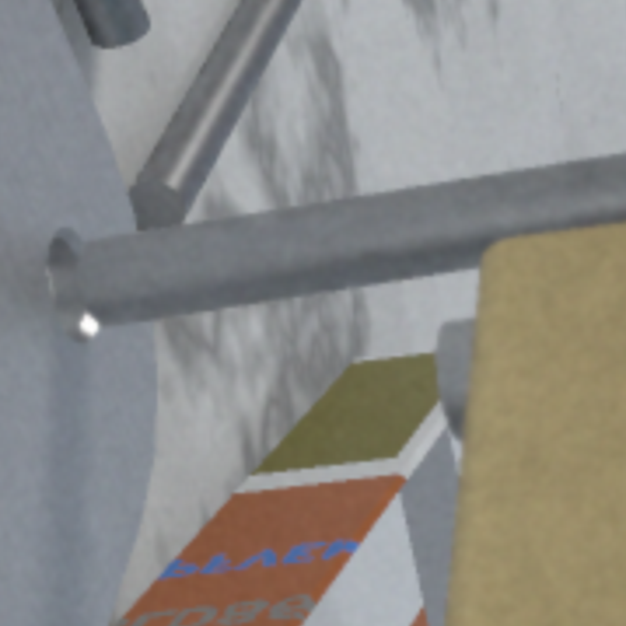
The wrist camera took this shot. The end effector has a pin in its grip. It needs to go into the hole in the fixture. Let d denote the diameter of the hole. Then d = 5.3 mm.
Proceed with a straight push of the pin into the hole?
Yes. It's lined up and straight, so guide it straight in.
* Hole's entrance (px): x=73, y=285
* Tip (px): x=98, y=283
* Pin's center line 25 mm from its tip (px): x=553, y=210
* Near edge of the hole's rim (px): x=53, y=288
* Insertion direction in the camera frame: [-0.99, 0.12, 0.06]
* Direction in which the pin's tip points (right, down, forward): [-0.98, 0.15, 0.10]
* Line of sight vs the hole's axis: 68°
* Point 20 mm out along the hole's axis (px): x=440, y=238
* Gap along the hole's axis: 0.001 m
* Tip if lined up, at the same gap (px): x=98, y=282
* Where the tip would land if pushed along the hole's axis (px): x=73, y=286
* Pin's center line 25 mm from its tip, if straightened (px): x=559, y=225
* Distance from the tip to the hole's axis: 0.000 m
